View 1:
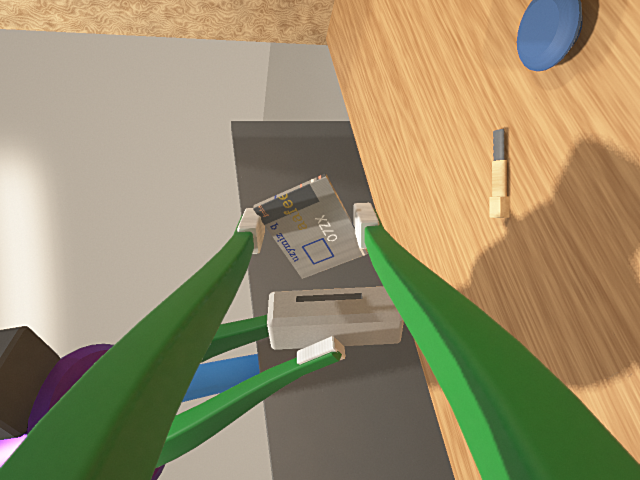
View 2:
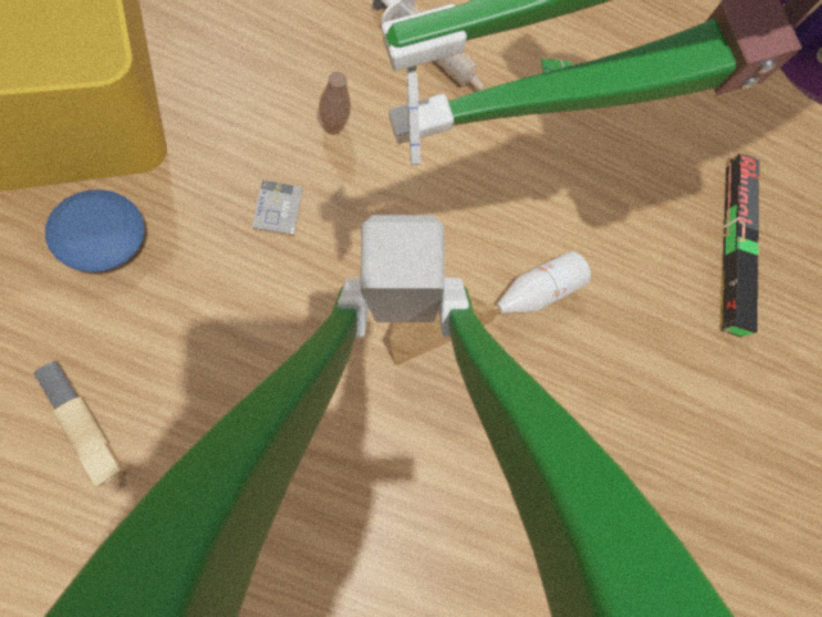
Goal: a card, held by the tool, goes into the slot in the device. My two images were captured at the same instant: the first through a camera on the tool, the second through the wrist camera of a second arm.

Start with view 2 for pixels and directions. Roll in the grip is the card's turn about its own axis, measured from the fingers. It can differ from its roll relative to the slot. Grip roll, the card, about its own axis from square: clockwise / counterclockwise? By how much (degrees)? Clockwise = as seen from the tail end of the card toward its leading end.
1° clockwise
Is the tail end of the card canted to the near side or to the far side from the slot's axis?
near side
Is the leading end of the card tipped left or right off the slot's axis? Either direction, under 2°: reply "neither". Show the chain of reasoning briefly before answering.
Leading end at (415, 164)
20 mm back along its center line: (411, 81)
If it were straight, that would be at (415, 93)
The difference has a component of 3.8 px left
At about 3.89 px/mm, that's 3.8 / 3.89 = 1.0 mm
Its tail end leans asin(1.0 / 20) = 3° that way, so its leading end points right
Answer: right
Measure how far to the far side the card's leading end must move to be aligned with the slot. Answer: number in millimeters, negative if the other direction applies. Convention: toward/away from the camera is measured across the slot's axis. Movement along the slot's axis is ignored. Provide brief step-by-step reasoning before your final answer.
View 2: leading end at (415, 164), slot at (395, 243)
View 1: leading end at (334, 264), slot at (329, 297)
Let g be the gap along the axis, d the offset away from view 2's camera, and s the offset to the right in view 2
s ≈ 5.0 mm
In view 2 it looks 20.3 mm out along the axis: 0.96 g - 0.28 d + 0.01 s = 20.3
In view 1 it looks 1.9 mm across the axis (right is positive): 1.0 d + 0.05 s = 1.9
Solving: g = 21.6 mm, d = 1.6 mm
Answer: -1.6
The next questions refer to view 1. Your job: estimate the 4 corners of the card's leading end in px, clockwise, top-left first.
(302, 275), (367, 250), (368, 254), (302, 279)
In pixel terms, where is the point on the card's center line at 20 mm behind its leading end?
(307, 221)
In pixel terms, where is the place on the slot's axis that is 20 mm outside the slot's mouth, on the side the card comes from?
(328, 258)
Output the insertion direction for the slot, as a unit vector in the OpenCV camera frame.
[0.03, 0.76, 0.65]
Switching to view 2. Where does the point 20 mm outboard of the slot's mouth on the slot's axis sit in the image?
(395, 167)
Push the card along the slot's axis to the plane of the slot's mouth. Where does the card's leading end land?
(415, 245)
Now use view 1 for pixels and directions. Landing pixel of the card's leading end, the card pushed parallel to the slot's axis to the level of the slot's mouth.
(334, 307)
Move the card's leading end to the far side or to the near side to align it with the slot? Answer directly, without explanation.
far side
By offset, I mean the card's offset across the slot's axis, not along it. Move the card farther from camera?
Yes
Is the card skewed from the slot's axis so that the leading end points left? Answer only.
no
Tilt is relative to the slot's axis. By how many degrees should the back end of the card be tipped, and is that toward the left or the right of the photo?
24°, toward the right.
